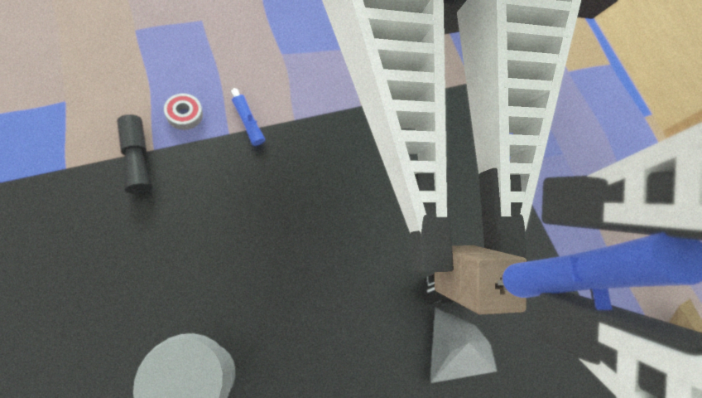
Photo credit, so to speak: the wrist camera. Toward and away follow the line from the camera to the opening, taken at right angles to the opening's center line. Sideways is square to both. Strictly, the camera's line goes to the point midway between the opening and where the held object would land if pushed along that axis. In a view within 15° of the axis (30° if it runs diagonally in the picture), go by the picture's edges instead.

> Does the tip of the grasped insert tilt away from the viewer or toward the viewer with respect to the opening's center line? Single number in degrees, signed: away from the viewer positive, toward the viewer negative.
7
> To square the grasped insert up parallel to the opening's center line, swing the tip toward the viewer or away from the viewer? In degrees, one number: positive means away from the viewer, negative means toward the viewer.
-7
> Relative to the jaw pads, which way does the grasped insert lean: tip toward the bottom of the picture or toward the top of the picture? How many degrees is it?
17° down
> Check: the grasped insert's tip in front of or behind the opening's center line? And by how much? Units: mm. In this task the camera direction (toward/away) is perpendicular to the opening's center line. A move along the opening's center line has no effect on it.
1 mm in front
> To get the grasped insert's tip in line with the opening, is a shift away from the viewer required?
Yes
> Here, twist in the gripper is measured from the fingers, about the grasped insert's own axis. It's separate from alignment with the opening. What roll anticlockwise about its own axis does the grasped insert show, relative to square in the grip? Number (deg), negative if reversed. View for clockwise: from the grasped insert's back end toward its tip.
1
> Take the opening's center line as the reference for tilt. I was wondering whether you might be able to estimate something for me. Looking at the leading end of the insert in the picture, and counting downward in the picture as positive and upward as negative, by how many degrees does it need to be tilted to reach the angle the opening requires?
-15°
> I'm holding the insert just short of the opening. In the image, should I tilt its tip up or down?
Up
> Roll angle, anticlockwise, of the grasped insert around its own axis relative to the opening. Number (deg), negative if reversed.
-1
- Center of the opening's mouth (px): [502, 285]
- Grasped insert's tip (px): [504, 282]
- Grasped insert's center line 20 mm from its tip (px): [564, 274]
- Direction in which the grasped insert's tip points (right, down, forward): [-0.18, 0.28, 0.94]
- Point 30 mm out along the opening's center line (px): [609, 326]
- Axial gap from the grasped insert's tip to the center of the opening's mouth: 2 mm
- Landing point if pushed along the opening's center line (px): [499, 280]
